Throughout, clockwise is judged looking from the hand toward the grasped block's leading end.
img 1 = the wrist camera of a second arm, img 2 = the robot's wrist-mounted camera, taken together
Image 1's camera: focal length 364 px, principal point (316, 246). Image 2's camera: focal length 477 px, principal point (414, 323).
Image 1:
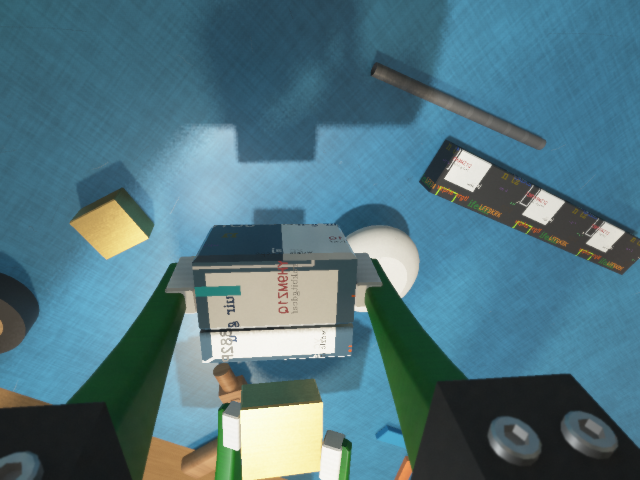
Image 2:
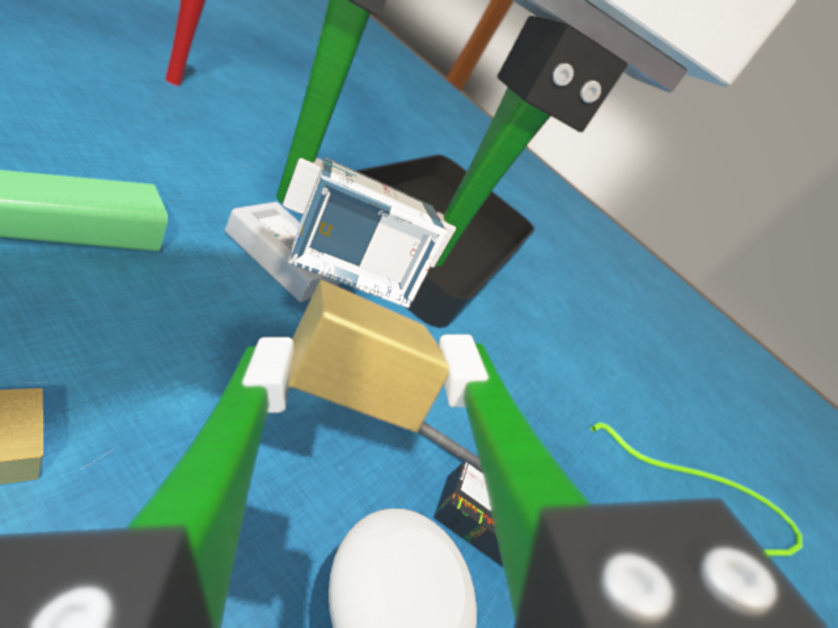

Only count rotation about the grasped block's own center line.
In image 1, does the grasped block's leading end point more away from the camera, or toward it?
Toward
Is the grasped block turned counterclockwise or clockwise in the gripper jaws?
Clockwise
